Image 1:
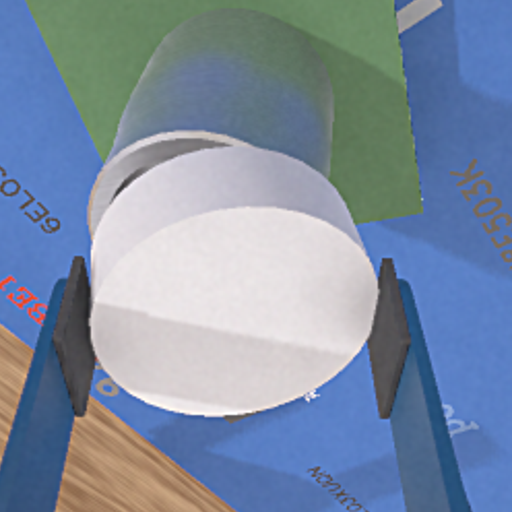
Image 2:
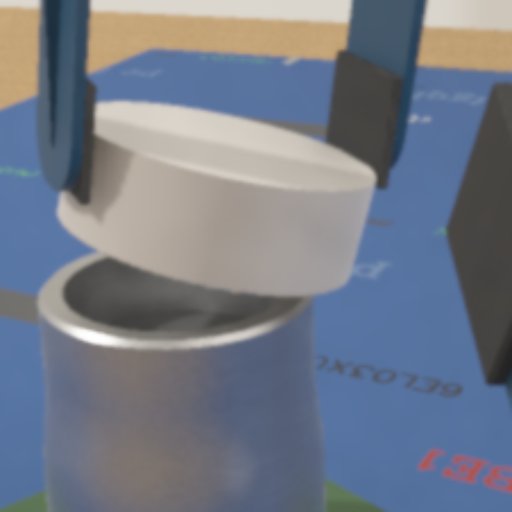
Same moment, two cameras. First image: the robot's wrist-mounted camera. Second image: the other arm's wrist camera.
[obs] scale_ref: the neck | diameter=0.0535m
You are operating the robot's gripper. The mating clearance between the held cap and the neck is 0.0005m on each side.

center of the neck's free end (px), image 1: [201, 240]
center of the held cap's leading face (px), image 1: [224, 263]
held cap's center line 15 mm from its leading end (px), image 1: [234, 310]
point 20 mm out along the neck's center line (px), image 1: [185, 298]
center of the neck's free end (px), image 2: [173, 285]
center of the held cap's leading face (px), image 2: [202, 240]
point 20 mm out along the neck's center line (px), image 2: [168, 188]
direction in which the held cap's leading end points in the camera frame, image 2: [-0.19, 0.94, 0.29]
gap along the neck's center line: 8.1 mm
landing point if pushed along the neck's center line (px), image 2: [204, 278]
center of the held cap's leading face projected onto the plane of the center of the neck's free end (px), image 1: [229, 241]
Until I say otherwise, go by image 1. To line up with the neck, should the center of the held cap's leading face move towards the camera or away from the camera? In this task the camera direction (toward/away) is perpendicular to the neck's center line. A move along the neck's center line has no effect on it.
away
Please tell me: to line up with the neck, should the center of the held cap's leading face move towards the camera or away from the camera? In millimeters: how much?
away, 2.0 mm
